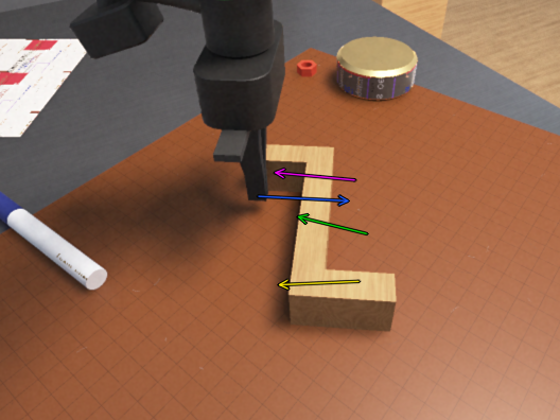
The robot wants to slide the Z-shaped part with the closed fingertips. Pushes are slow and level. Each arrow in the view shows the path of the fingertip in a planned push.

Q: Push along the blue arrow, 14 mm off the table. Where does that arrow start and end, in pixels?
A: From (258, 196) to (347, 200)

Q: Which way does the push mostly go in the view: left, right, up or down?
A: right

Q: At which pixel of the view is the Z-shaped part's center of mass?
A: (314, 225)

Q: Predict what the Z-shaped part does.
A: It slides, and turns clockwise by about 25° (seen from above).
